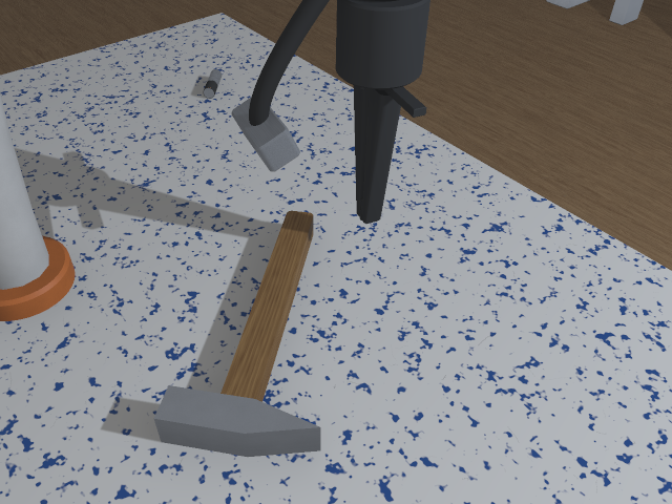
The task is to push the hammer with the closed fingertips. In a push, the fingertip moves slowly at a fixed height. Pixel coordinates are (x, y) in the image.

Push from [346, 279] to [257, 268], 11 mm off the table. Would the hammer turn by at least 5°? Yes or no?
Yes
